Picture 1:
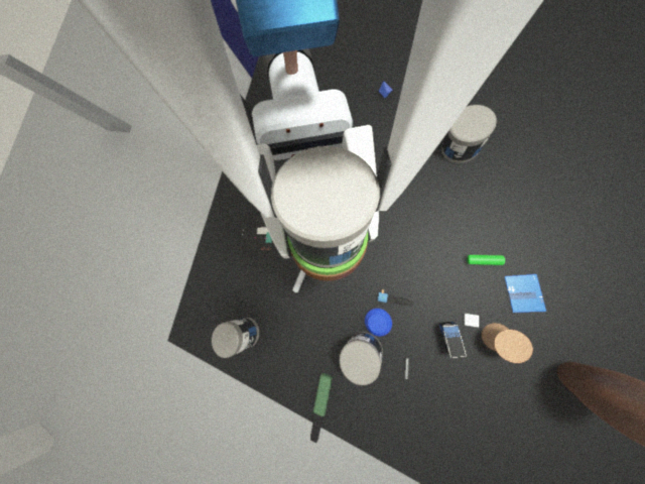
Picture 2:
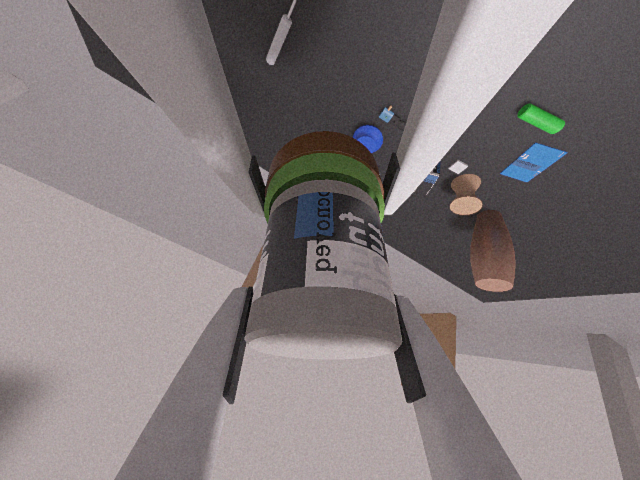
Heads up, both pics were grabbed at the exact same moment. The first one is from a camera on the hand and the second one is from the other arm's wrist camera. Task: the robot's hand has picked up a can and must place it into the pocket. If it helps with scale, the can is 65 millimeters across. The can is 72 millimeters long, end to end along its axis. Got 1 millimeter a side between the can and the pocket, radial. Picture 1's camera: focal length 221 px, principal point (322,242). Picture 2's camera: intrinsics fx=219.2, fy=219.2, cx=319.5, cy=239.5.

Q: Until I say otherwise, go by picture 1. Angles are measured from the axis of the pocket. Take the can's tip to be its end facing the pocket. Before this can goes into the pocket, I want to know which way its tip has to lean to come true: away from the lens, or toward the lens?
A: Toward the lens
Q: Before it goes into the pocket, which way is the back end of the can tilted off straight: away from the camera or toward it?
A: The back end is tilted 2° toward the camera.
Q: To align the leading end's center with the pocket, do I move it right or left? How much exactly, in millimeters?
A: 0.2 mm left
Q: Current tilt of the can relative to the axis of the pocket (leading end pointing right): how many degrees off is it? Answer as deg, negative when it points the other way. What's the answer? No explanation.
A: 1
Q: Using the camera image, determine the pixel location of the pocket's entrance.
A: (327,232)
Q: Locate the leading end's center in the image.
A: (327,232)
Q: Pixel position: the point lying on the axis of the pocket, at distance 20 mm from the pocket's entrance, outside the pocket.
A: (327,222)
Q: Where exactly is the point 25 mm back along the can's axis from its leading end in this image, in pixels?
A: (326,220)
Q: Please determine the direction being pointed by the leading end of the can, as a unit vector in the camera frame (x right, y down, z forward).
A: [0.05, 0.33, 0.94]
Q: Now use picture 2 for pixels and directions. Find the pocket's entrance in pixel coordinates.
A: (324,218)
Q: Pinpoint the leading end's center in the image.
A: (324,220)
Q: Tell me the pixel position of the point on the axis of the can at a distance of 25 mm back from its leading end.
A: (323,254)
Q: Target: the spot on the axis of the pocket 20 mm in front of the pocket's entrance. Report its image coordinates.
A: (324,244)
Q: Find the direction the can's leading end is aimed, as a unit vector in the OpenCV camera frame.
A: [0.02, -0.81, 0.58]
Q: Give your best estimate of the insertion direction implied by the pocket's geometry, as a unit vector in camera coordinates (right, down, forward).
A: [0.00, -0.80, 0.60]
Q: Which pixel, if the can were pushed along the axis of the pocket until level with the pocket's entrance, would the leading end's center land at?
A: (324,218)
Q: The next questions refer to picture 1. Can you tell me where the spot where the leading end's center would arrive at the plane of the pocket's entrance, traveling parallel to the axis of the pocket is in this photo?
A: (327,233)
